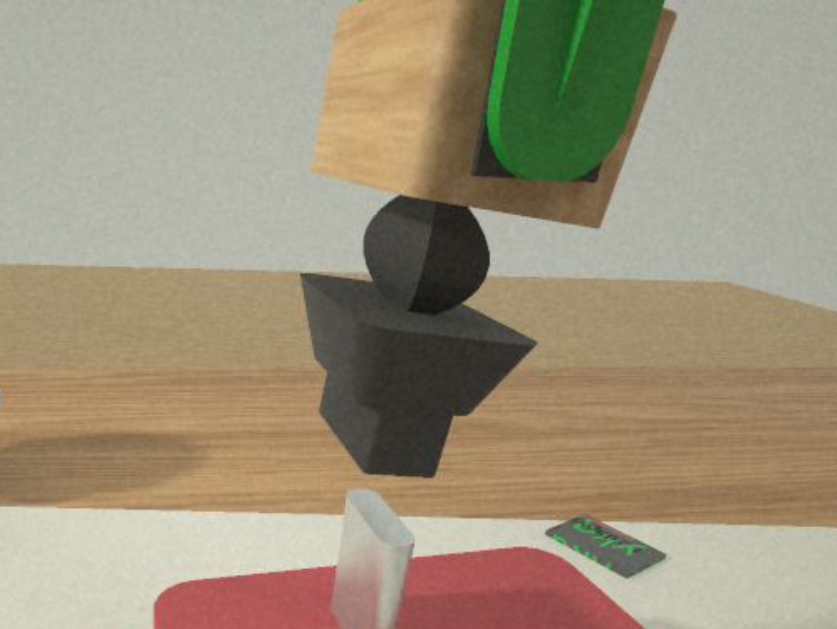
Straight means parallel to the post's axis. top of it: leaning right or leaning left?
right

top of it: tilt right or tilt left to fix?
left

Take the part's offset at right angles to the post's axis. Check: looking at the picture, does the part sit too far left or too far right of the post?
Too far left

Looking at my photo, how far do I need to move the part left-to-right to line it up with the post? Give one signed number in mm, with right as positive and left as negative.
+4 mm

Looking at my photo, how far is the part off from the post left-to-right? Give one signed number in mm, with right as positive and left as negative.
-4 mm

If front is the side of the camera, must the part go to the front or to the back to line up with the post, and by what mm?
To the front, 5 mm.

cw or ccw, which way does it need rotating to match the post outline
ccw

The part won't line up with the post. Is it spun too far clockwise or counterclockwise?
It's spun 4° too far clockwise.

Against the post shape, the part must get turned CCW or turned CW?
CCW

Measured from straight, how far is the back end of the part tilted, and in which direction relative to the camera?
3°, away from the camera

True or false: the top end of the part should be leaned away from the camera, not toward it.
False

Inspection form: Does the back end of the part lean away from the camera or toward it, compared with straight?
The back end leans 3° away from the camera.
